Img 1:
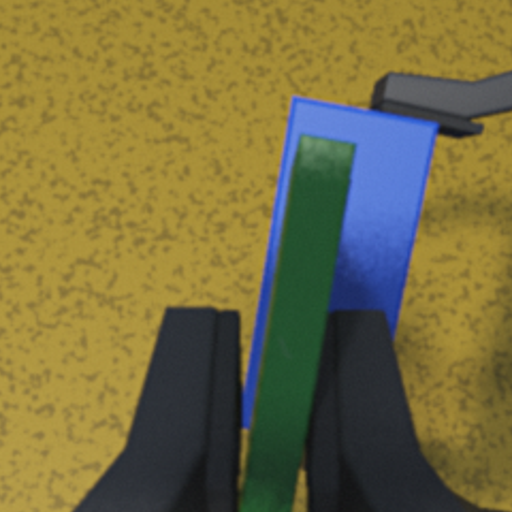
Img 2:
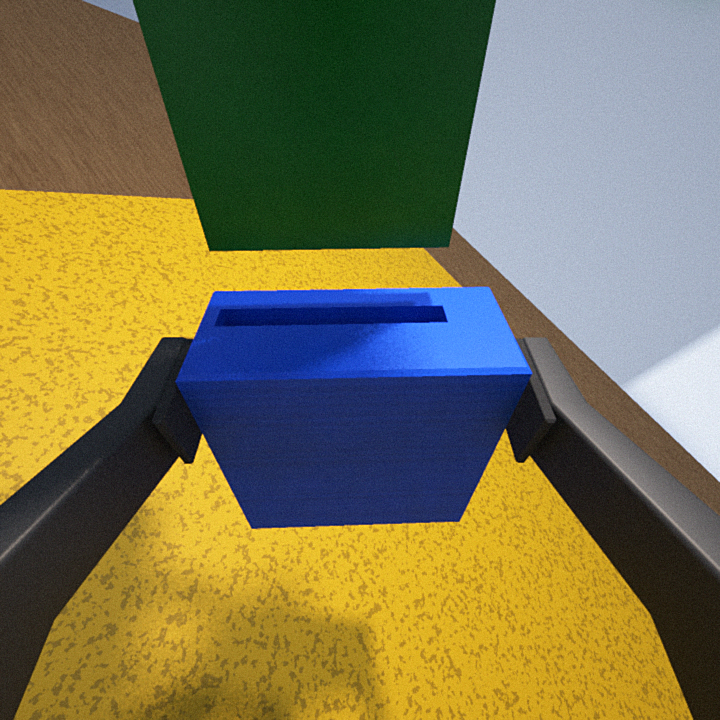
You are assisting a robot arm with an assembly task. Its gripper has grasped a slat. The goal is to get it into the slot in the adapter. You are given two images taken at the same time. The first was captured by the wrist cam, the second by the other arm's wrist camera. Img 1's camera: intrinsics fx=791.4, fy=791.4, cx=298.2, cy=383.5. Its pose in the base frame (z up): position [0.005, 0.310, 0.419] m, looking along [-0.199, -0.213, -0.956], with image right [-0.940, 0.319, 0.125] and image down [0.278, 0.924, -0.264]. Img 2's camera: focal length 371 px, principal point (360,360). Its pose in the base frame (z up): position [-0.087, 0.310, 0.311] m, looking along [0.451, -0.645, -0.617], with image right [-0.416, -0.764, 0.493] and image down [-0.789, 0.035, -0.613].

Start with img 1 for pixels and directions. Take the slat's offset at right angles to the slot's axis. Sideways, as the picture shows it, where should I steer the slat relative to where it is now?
Further right
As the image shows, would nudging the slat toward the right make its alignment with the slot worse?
No
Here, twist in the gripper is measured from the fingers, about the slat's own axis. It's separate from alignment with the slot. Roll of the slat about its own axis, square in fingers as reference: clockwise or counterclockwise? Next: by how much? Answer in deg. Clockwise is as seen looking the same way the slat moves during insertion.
clockwise, 8°
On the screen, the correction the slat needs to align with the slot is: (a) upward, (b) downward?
(b) downward
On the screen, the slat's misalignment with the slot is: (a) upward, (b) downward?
(a) upward
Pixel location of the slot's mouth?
(313,302)
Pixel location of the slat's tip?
(281,305)
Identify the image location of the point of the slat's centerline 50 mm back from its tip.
(280,353)
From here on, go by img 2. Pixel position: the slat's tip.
(330,244)
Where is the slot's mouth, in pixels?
(332,315)
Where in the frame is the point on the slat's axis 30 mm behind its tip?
(321,75)
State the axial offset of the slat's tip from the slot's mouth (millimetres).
14.2 mm
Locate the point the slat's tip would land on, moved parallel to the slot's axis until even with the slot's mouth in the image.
(333,297)
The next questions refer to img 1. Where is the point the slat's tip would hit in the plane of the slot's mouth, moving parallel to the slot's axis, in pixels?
(281,296)
